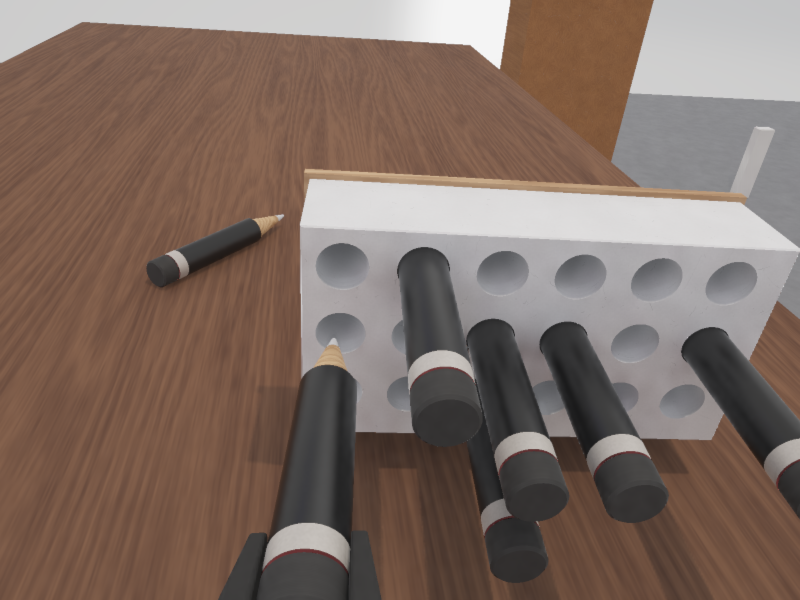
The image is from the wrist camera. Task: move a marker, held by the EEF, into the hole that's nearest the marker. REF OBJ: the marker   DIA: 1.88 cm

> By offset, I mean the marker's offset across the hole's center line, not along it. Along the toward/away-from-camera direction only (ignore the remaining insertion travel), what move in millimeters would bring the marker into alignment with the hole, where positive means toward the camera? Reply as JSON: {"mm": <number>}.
{"mm": -5.3}
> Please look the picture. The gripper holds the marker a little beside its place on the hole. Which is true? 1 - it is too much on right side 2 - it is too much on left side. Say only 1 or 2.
2
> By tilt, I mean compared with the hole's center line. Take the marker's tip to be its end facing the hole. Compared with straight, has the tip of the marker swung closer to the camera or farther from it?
farther
